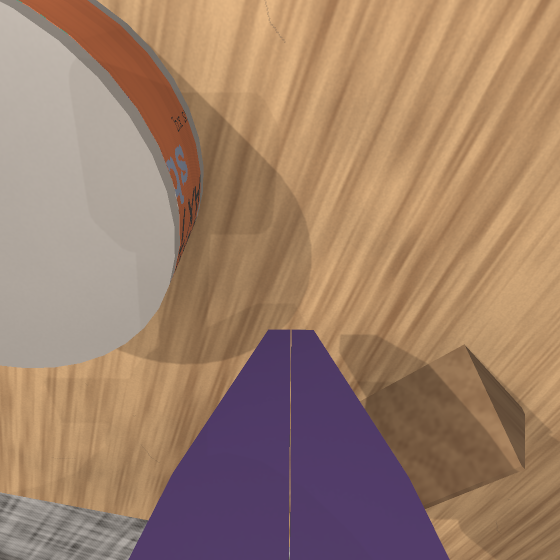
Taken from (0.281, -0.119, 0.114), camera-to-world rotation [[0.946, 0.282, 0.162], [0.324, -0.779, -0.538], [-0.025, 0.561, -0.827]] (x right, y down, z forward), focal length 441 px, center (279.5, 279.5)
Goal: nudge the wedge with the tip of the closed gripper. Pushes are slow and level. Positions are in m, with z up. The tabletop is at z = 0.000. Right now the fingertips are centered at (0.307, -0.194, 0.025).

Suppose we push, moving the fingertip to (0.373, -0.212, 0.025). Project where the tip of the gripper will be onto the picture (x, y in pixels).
(470, 432)

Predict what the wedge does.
It slides, and turns clockwise by about 30° (seen from above).

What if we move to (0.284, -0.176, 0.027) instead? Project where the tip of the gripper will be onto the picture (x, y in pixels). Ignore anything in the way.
(223, 266)

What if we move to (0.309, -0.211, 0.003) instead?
(280, 334)
